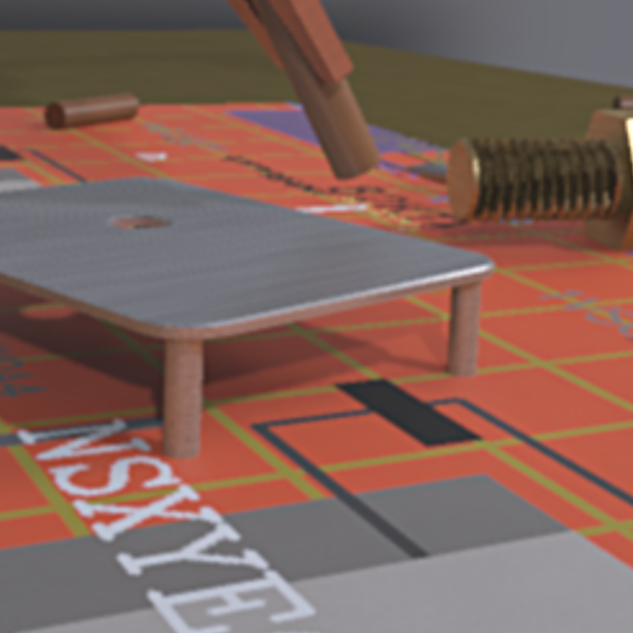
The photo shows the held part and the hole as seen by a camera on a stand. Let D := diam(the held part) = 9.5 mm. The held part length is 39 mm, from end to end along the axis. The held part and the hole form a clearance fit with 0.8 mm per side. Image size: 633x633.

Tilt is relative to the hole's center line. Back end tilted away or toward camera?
toward
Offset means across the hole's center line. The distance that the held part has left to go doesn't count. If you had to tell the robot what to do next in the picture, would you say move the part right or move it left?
I'd say move it left.
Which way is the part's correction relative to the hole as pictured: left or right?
Left
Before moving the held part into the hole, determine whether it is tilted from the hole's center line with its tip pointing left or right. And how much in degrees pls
26° right
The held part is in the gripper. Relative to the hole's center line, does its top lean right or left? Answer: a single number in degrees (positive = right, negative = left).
-26
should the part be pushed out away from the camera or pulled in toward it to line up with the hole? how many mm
pulled in toward the camera, 16 mm
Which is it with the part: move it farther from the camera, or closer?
Move it closer to the camera, 16 mm.
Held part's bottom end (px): (357, 167)
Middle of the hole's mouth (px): (139, 221)
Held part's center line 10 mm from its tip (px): (336, 121)
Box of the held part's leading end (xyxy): [334, 153, 381, 180]
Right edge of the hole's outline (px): (171, 222)
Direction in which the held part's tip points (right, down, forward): [0.39, 0.86, 0.34]
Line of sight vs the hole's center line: 78°
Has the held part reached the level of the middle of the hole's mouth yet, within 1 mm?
No
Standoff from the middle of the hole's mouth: 8 mm
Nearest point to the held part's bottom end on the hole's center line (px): (141, 174)
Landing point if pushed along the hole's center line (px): (355, 210)
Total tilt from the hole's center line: 29°
